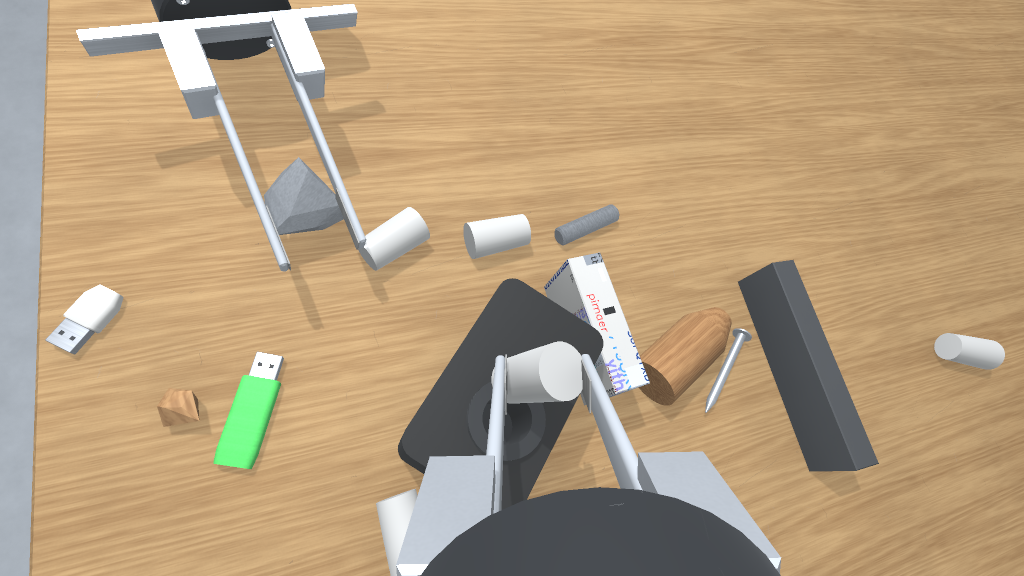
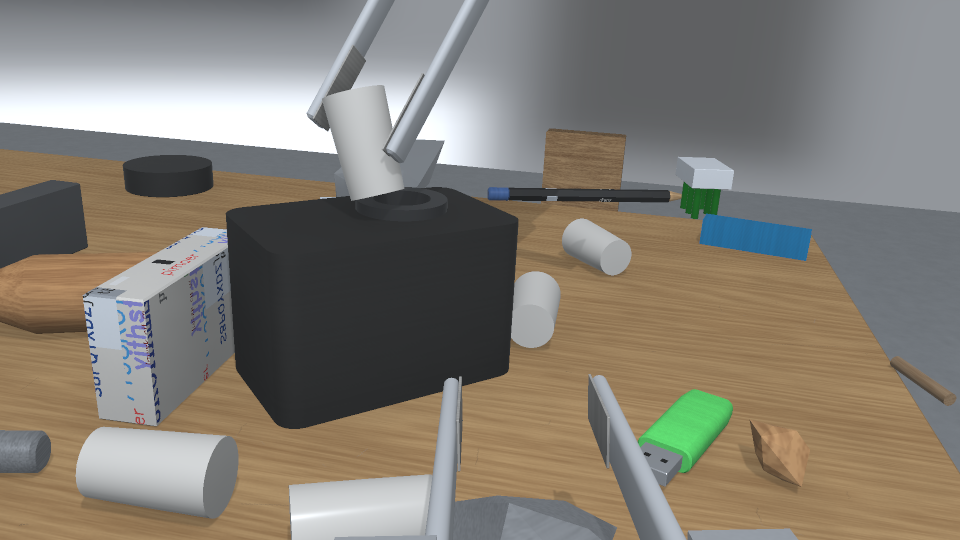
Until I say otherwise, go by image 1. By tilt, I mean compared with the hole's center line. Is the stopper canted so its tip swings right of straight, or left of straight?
Left
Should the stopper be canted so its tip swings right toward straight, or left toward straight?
Right
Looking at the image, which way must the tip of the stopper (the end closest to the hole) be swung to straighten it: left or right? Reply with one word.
right
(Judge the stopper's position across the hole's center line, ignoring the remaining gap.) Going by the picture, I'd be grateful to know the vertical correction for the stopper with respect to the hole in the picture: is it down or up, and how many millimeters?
Down, 14.5 mm
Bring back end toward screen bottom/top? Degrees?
Toward screen top, 3°
